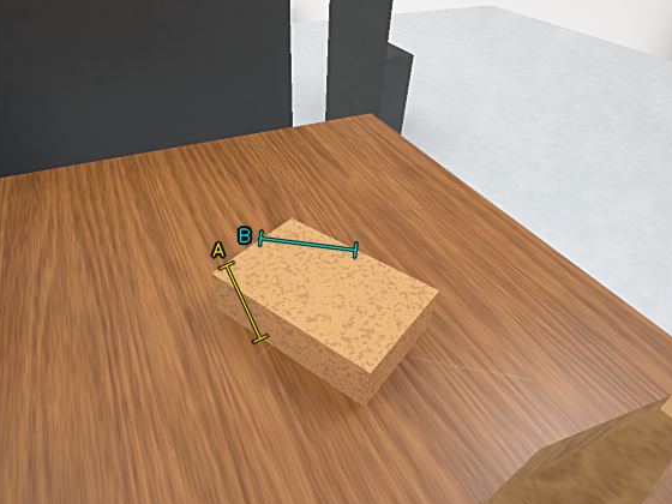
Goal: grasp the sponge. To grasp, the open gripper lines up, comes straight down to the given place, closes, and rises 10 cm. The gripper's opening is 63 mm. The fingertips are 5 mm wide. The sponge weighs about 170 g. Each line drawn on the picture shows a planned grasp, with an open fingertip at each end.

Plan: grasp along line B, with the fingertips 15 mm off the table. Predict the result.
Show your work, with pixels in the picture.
Open fingertips: (260, 238) and (355, 250)
Way in: clear.
The fingers overlap it by 14 mm from their tips.
They meet a corner or a slope.
That's too steep for friction to hold.
Answer: It slips out as the fingers close.
